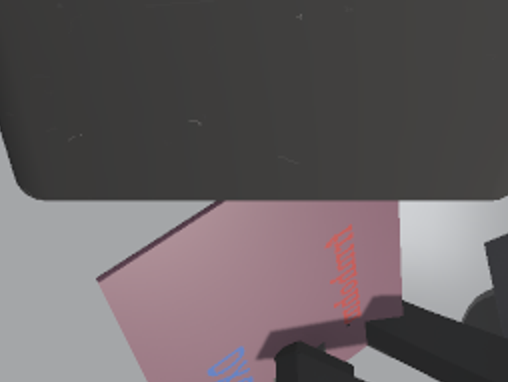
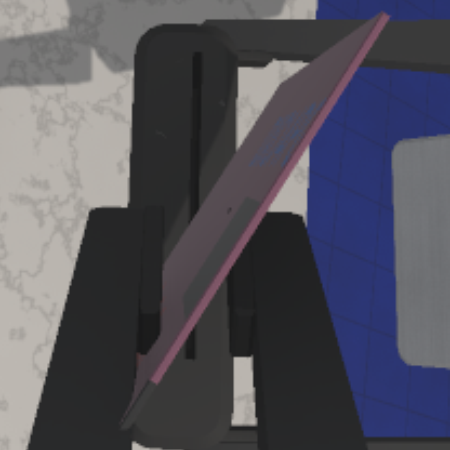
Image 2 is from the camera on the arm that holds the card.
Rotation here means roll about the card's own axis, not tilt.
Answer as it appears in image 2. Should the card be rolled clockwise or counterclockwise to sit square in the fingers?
counterclockwise
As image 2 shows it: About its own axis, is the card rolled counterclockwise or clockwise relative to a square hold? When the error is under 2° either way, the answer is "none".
clockwise
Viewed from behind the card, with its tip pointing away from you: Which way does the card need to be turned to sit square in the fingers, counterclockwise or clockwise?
counterclockwise
